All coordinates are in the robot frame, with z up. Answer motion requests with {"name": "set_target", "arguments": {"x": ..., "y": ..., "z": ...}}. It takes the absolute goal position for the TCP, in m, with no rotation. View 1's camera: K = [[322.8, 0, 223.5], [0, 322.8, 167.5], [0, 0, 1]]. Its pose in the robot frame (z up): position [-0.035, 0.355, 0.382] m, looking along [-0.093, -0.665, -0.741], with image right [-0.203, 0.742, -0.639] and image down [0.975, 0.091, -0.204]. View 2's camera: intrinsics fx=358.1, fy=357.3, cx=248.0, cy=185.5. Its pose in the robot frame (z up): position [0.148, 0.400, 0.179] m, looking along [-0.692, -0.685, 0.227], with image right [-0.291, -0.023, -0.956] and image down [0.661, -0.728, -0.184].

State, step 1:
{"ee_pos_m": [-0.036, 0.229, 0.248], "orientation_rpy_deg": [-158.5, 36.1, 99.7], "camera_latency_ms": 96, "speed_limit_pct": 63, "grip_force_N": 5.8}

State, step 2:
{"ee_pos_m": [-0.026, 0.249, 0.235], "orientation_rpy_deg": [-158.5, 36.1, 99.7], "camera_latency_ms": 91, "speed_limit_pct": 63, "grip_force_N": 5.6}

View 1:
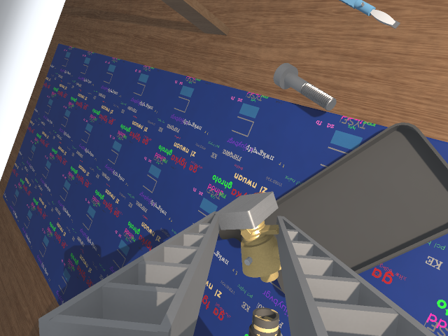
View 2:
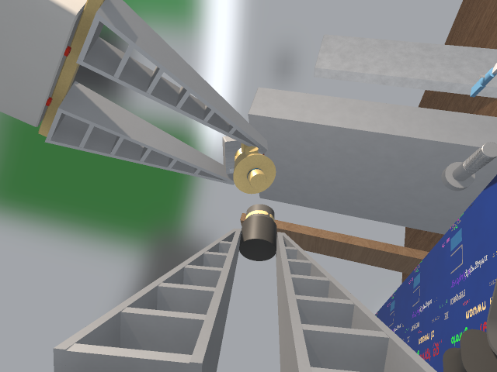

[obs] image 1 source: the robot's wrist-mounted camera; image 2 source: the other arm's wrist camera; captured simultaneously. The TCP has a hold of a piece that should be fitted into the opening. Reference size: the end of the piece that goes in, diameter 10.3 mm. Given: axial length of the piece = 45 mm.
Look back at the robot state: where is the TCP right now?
[-0.026, 0.249, 0.235]
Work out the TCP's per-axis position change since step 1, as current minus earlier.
[0.010, 0.020, -0.013]
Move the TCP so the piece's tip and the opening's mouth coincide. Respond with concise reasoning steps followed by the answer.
Now at [-0.026, 0.249, 0.235]
Move by [0.022, -0.002, -0.007]
x: -0.026 + 0.022 = -0.004
y: 0.249 - 0.002 = 0.247
z: 0.235 - 0.007 = 0.228
So: {"name": "set_target", "arguments": {"x": -0.004, "y": 0.247, "z": 0.228}}
